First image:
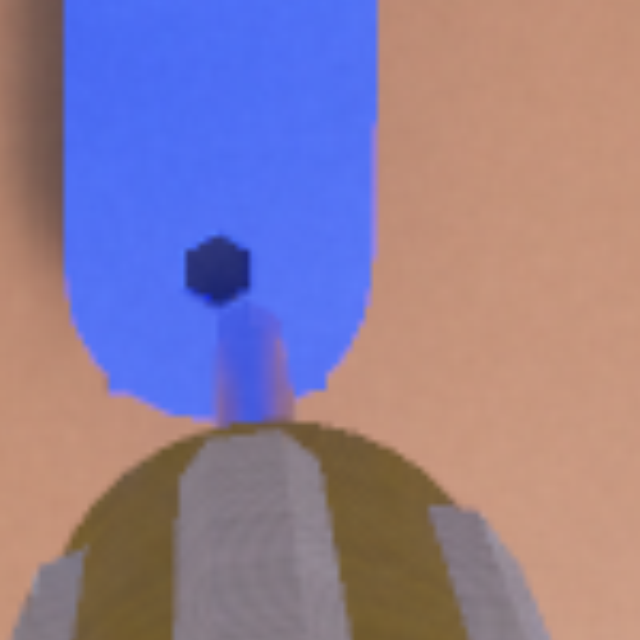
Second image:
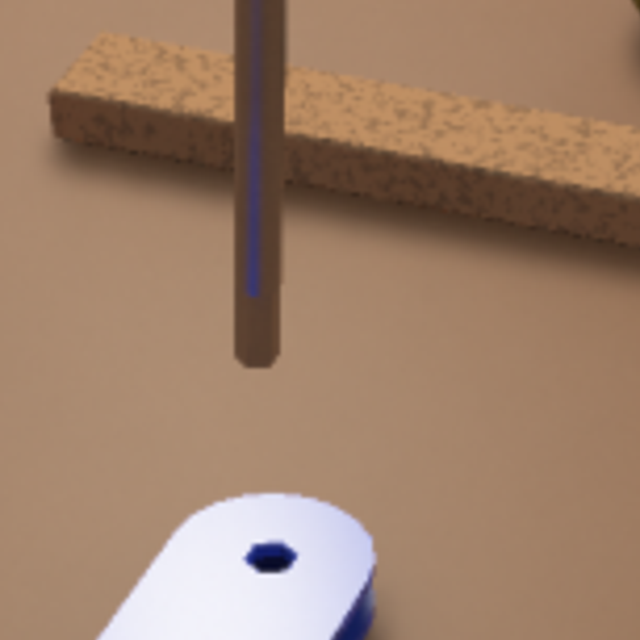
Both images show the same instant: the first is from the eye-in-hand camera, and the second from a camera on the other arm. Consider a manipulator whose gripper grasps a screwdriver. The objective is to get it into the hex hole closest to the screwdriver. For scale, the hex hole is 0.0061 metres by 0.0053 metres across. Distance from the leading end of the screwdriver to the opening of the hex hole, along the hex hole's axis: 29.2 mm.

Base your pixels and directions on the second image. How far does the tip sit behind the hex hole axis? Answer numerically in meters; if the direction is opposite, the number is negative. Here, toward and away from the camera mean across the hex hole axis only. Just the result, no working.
-0.0013
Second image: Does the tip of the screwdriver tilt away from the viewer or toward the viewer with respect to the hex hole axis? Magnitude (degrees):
Away, 3°
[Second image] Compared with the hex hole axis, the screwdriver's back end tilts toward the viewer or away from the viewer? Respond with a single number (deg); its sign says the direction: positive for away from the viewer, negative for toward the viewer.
-3
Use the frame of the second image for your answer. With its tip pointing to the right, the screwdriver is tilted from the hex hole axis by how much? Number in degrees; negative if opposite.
-3
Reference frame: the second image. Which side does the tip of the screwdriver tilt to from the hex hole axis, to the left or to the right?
Left
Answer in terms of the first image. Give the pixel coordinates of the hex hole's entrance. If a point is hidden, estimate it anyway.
[217, 271]
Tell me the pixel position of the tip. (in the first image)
[247, 334]
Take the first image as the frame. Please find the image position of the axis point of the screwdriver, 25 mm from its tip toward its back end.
[254, 413]
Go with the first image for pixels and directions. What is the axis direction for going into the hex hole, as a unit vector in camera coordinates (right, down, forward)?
[-0.07, -0.23, 0.97]
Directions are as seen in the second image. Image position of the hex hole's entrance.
[271, 557]
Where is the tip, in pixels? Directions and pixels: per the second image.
[256, 358]
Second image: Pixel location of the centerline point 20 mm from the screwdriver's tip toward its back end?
[258, 203]
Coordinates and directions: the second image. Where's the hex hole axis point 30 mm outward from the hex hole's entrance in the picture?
[260, 345]
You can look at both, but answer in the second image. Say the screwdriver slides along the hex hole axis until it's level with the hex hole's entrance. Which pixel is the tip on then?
[267, 564]
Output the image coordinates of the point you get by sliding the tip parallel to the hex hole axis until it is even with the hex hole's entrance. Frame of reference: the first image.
[217, 254]
